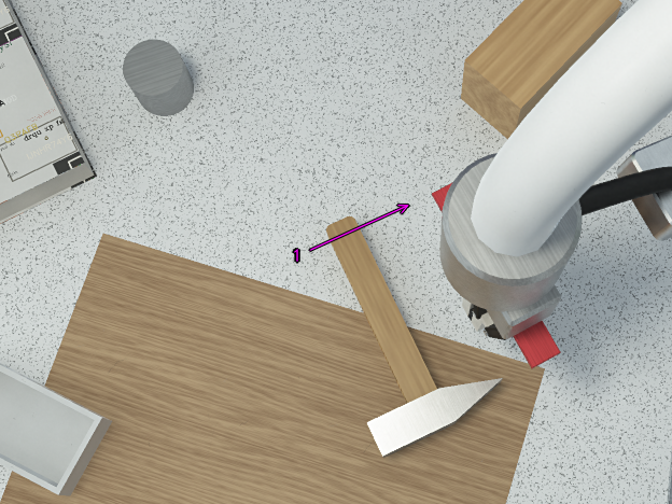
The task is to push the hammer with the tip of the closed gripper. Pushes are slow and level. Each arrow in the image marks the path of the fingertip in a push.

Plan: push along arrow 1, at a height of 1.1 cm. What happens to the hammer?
It slides, and turns clockwise by about 30° (seen from above).
